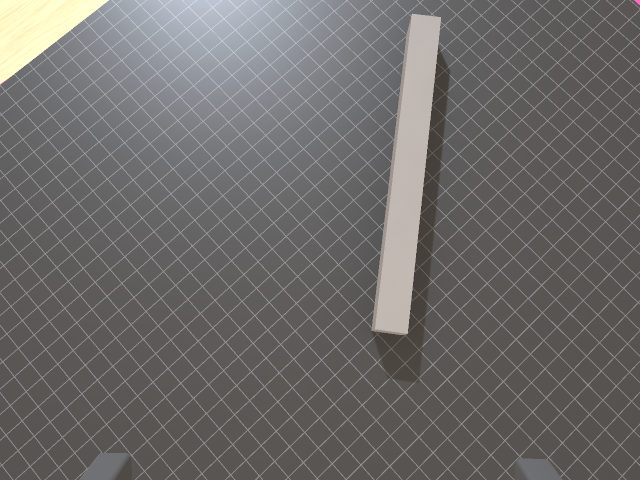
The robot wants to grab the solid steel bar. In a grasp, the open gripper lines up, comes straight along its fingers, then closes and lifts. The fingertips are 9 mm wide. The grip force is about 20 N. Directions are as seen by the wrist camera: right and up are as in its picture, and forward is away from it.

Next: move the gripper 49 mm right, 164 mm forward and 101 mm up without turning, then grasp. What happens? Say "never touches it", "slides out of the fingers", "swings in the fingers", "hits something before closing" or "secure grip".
secure grip

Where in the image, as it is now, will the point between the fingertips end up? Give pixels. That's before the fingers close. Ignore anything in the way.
(410, 166)

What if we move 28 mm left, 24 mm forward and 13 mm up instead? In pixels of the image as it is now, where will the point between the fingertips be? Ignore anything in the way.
(228, 398)

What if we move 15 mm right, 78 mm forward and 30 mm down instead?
(360, 468)

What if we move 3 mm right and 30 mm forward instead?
(333, 436)
